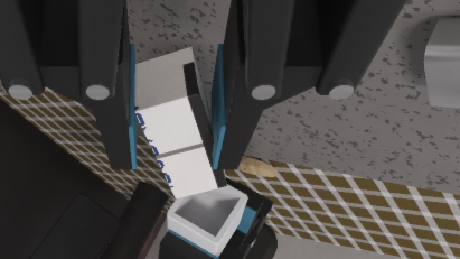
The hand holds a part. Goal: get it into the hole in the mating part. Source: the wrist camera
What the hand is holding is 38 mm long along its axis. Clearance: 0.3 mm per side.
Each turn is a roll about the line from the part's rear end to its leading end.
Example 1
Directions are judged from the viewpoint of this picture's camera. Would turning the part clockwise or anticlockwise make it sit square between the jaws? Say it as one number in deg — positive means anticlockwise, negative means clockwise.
-5
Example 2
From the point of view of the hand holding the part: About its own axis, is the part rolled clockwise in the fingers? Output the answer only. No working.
no
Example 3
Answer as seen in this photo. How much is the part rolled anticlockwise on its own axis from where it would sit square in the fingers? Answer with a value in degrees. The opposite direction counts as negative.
5
